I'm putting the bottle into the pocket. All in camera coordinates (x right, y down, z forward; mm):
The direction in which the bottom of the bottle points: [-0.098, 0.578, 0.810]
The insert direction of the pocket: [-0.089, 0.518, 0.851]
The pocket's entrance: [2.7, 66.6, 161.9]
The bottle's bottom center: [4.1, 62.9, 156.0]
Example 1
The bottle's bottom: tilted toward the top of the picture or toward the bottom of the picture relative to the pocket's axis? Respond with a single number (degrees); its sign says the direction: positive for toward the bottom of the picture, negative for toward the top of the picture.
4
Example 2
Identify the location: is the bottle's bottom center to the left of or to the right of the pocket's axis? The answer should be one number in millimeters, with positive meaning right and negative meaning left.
1
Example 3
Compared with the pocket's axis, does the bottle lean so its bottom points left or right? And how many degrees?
1 deg left
